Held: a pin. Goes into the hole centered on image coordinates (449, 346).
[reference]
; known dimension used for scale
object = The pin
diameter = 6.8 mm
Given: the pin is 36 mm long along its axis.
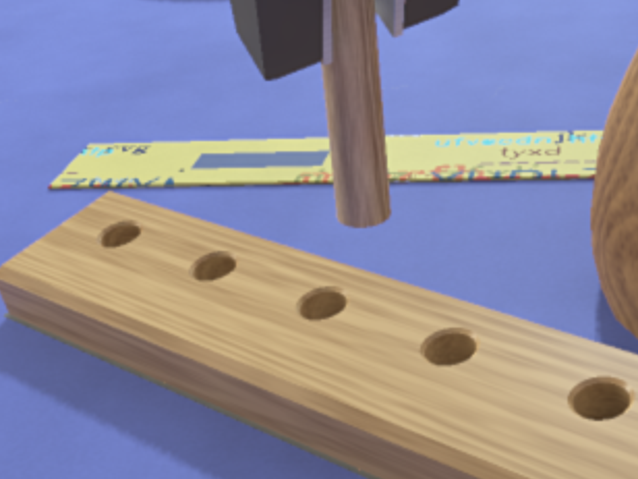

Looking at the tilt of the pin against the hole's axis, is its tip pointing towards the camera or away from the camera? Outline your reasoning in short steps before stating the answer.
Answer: If it were straight, the pin would be seen about 59° from end-on
It's seen about 62° from end-on
Its tail end leans 62 - 59 = 3° away from the camera, so its tip points towards the camera
So: towards

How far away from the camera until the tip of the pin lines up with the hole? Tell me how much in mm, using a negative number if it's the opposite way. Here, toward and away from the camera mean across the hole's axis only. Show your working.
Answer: Tip at (364, 214), hole at (449, 346)
Gap along the axis ≈ 28.2 mm
Pushed straight in, it lands at (406, 387)
Its miss has a component of 30.1 px towards the camera
Scale that way ≈ 4.51 px/mm
Offset = 30.1 / 4.51 = 6.7 mm
So: 6.7

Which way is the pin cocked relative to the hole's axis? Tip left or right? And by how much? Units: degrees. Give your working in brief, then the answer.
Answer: Tip at (364, 214)
20 mm back along its center line: (350, 62)
If it were straight, that would be at (328, 69)
The difference has a component of 22.6 px right
At about 8.69 px/mm, that's 22.6 / 8.69 = 2.6 mm
Its tail end leans asin(2.6 / 20) = 7° that way, so its tip points left
So: left, 7°
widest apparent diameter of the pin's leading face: 54 px
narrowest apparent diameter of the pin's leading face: 26 px
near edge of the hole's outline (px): (453, 362)
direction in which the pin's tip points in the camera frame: [0.09, 0.84, 0.53]
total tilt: 8°
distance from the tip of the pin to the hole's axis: 9.8 mm
